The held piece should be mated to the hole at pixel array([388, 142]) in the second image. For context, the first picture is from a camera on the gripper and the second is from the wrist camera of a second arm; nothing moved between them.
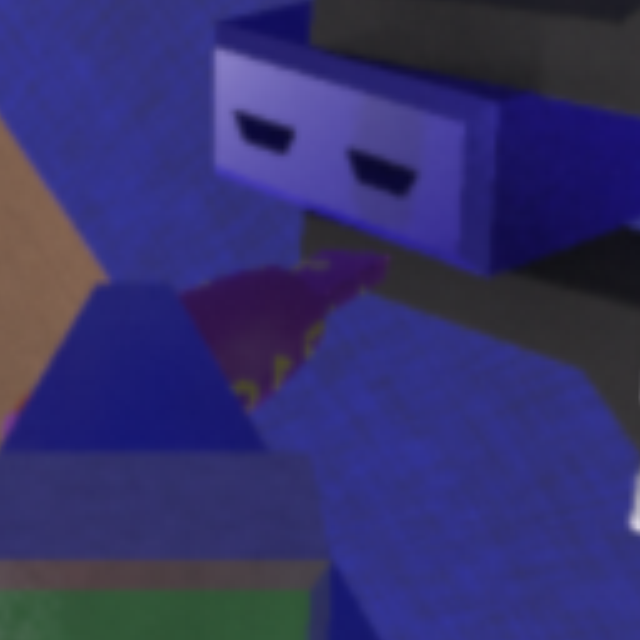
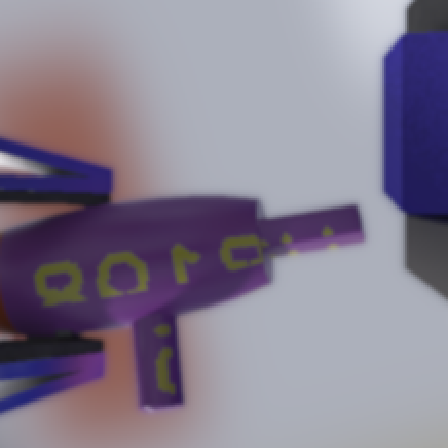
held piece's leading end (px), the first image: (359, 264)
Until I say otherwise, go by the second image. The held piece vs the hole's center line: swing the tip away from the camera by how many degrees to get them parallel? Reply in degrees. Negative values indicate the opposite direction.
-3
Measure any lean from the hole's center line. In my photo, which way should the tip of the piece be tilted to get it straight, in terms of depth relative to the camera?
Toward the camera
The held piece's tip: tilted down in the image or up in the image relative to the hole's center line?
up
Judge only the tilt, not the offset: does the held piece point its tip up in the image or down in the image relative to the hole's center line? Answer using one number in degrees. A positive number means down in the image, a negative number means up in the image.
-9
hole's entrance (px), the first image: (380, 174)
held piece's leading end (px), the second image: (362, 225)
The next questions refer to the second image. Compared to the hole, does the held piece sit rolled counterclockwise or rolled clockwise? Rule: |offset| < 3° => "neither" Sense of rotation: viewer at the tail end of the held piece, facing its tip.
counterclockwise
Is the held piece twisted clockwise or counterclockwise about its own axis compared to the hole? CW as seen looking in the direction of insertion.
counterclockwise
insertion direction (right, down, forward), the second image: [1.00, -0.01, 0.01]
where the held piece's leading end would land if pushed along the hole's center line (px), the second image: (388, 224)
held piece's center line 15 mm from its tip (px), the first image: (258, 325)
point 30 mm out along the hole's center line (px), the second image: (123, 144)
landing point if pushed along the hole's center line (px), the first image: (378, 257)
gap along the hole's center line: 3 mm
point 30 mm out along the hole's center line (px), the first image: (156, 246)
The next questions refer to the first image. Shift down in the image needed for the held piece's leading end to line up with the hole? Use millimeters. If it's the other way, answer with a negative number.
-8
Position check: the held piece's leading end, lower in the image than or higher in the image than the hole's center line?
lower
